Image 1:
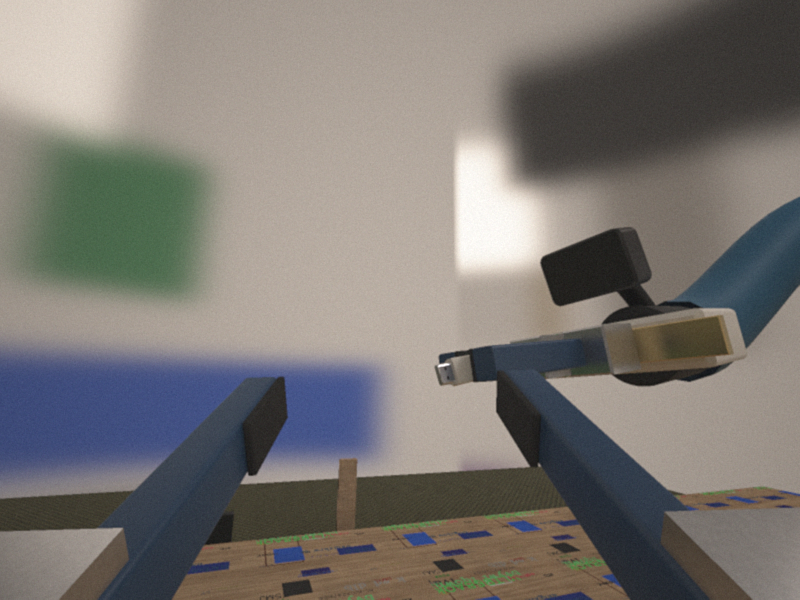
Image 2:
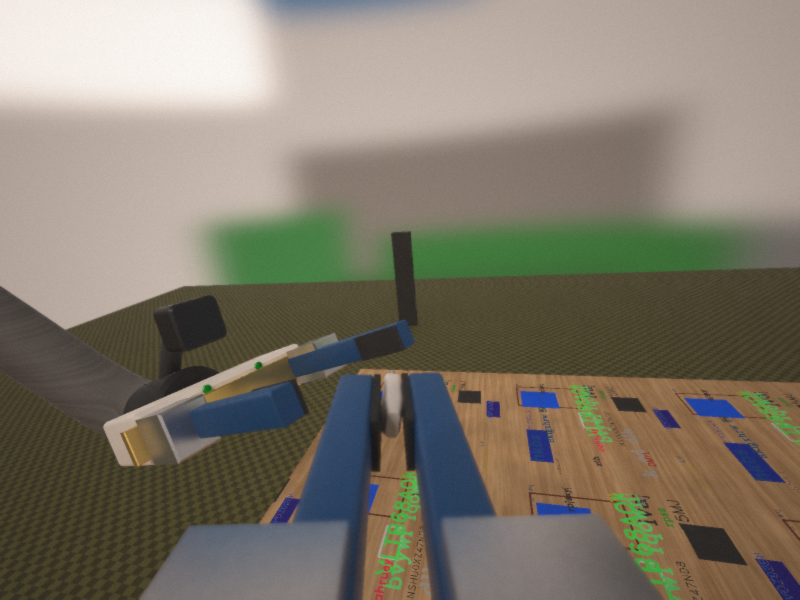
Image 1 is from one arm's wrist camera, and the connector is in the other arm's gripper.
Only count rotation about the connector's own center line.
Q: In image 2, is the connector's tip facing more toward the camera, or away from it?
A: away
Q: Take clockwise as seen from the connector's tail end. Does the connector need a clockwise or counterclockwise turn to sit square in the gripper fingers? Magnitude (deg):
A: counterclockwise, 8.5°
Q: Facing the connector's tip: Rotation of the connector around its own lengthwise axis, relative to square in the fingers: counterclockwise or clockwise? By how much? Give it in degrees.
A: counterclockwise, 8.5°
